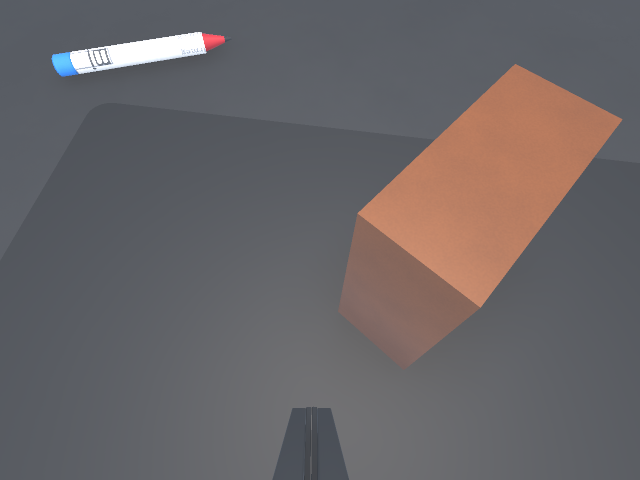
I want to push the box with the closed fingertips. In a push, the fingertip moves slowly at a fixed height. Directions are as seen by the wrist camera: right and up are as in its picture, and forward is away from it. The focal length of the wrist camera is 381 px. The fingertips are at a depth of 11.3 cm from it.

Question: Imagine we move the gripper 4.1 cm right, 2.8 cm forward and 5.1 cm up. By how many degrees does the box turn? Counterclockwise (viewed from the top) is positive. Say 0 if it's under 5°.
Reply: 0
